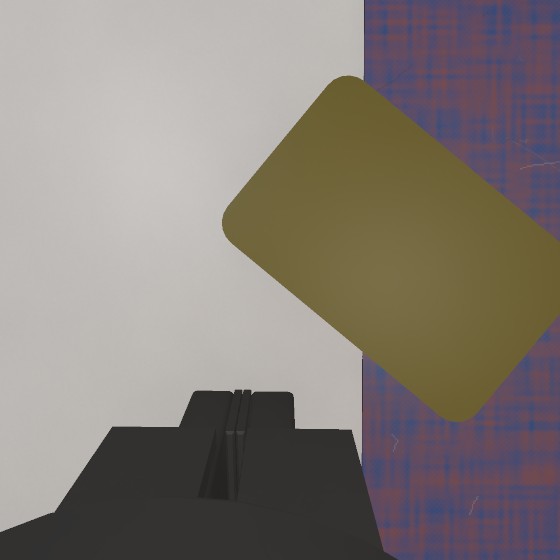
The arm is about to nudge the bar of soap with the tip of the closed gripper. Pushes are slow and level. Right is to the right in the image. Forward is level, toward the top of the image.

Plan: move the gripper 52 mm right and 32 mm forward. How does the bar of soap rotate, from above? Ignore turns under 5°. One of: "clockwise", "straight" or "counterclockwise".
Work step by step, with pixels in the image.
The push goes from (244, 427) to (437, 309).
In the image, it goes mostly right.
The center of mass is at (388, 252).
The push's line passes below the center of mass.
Pushing right, below the center of mass, turns it counterclockwise.
Answer: counterclockwise
